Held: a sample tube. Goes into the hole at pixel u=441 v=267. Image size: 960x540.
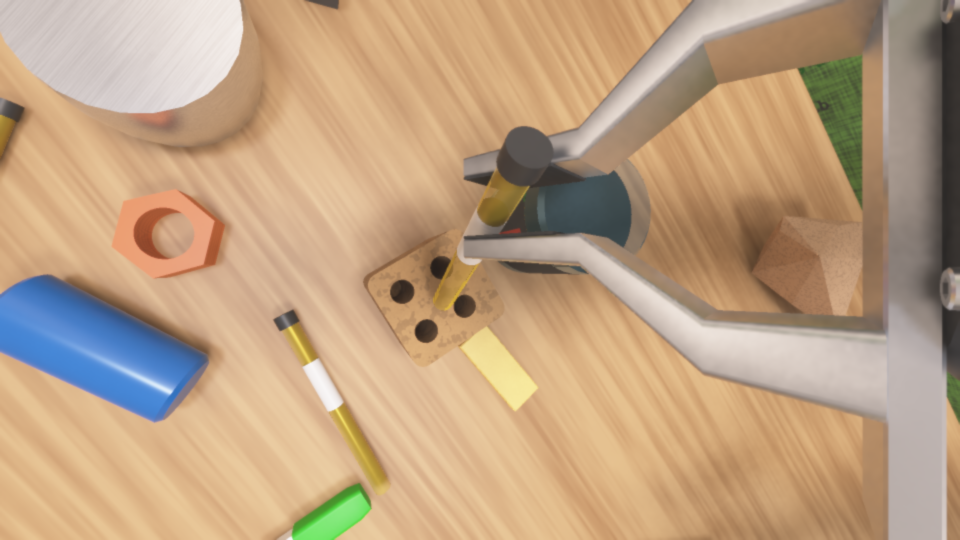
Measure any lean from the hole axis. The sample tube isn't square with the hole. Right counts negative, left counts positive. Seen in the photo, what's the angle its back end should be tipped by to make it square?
-2°
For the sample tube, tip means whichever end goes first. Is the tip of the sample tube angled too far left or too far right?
Too far right
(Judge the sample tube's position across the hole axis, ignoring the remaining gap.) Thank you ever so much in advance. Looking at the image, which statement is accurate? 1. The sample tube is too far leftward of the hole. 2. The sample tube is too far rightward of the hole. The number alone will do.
1
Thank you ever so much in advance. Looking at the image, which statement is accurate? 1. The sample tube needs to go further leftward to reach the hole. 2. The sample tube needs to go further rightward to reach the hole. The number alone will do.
2
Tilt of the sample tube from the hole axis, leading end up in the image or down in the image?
Down
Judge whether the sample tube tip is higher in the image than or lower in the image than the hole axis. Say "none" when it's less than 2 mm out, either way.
Lower
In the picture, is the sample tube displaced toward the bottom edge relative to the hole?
Yes
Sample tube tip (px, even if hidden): (442, 301)
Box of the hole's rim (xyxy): [430, 255, 453, 279]
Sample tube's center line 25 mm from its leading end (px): (454, 280)
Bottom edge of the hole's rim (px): (441, 279)
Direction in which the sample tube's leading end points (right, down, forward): [-0.25, 0.36, 0.90]
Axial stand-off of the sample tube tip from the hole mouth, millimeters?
Can't tell exactly from nearly end-on: roughly 0 to 18 mm. A look from the side would settle it.
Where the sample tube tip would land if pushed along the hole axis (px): (439, 300)
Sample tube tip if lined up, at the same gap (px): (444, 267)
